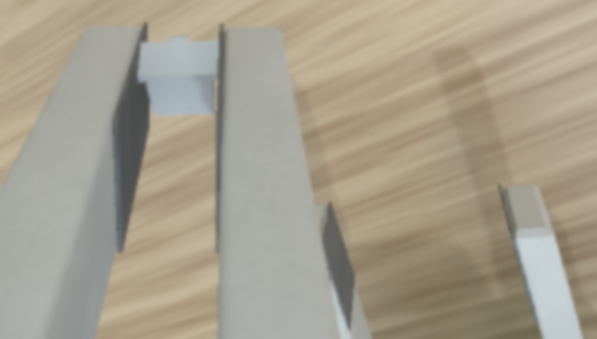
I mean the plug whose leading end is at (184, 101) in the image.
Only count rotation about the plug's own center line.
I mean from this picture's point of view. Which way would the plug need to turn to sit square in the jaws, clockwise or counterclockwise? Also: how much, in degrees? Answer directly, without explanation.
2° clockwise
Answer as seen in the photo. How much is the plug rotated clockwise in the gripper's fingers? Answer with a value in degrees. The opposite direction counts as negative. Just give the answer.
-2
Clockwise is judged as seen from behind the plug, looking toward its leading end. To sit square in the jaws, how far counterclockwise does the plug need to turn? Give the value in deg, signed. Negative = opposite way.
-2
